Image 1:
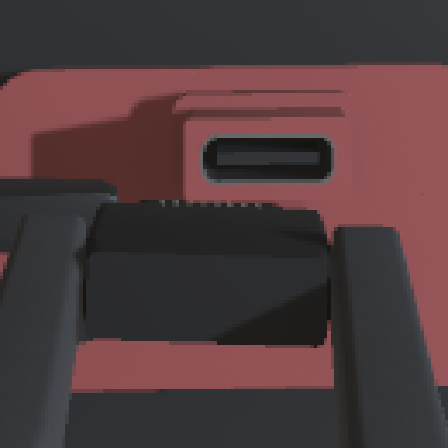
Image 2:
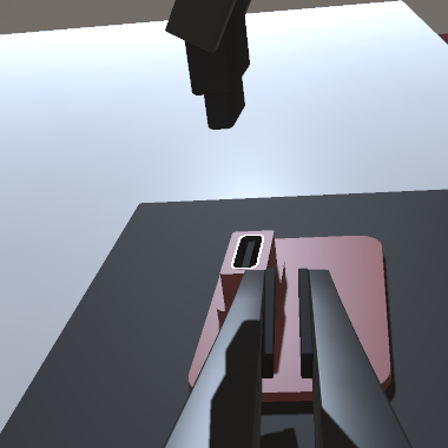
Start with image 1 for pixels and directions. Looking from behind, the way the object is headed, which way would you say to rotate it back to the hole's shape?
Counterclockwise.
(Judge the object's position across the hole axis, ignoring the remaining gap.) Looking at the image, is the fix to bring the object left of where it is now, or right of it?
The fix is to bring it right.
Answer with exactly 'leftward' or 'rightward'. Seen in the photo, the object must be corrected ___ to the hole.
rightward
